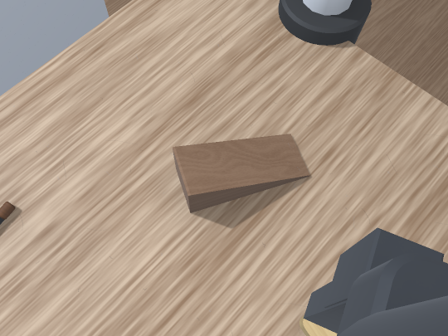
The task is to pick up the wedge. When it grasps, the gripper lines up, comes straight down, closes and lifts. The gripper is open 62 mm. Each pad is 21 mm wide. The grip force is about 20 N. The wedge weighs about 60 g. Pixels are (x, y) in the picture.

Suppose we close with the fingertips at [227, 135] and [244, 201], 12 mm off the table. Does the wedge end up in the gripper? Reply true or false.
true
